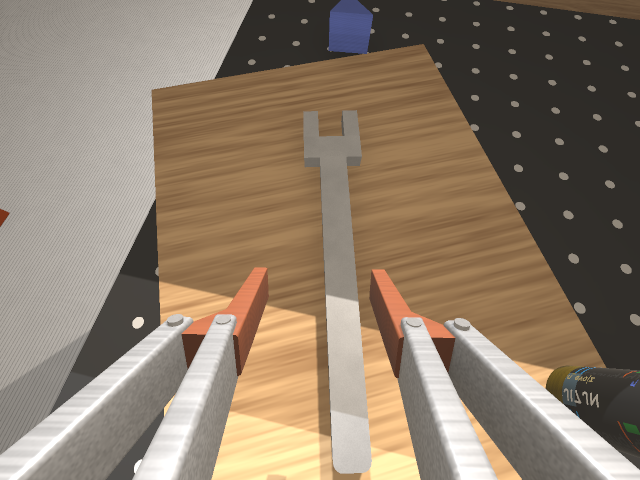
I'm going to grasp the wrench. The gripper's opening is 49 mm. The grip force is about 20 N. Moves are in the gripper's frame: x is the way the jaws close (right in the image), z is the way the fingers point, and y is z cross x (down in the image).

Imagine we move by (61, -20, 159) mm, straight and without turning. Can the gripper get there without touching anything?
No
